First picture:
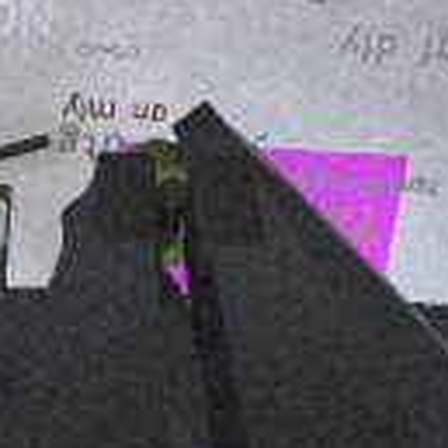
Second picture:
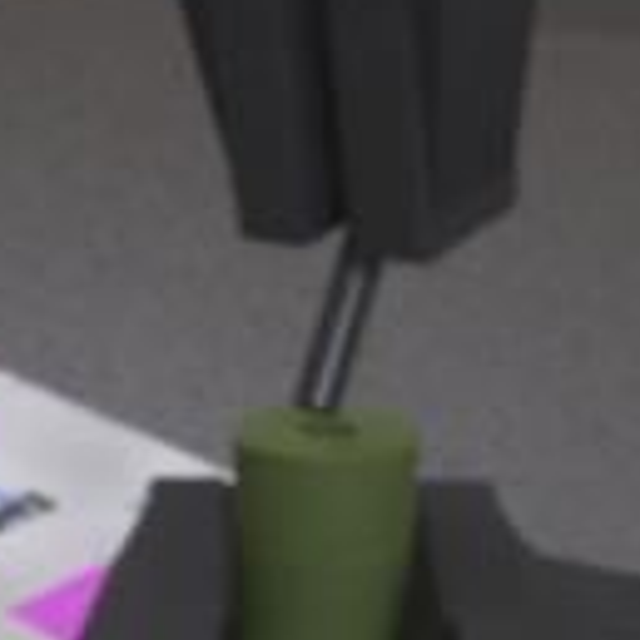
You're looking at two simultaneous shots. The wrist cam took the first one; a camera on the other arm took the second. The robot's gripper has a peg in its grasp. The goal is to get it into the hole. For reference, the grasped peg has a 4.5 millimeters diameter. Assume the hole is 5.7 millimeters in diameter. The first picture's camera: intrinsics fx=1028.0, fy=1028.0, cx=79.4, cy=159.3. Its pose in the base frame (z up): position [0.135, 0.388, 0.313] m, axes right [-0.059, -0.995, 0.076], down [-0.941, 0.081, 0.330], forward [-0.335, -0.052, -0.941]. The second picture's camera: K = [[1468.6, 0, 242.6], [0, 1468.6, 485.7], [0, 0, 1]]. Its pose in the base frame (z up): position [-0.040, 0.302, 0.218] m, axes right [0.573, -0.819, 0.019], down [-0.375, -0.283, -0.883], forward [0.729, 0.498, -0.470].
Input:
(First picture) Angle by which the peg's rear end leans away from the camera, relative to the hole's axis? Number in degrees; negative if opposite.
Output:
-28
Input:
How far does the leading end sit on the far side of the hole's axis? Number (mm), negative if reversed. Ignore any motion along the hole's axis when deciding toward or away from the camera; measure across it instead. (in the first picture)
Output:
2.5
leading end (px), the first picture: [164, 237]
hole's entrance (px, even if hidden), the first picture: [162, 218]
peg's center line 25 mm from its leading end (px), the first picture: [171, 200]
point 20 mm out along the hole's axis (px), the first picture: [168, 255]
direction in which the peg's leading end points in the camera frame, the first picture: [0.04, 0.28, 0.96]
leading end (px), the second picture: [314, 410]
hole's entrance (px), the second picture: [326, 428]
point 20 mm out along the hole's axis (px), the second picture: [333, 217]
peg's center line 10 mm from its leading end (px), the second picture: [345, 309]
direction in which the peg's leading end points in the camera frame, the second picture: [-0.30, 0.95, -0.08]
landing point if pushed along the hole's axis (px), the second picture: [313, 435]
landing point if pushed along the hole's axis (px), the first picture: [163, 233]
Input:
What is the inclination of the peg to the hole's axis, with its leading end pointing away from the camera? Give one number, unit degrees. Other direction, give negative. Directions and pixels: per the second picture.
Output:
-24
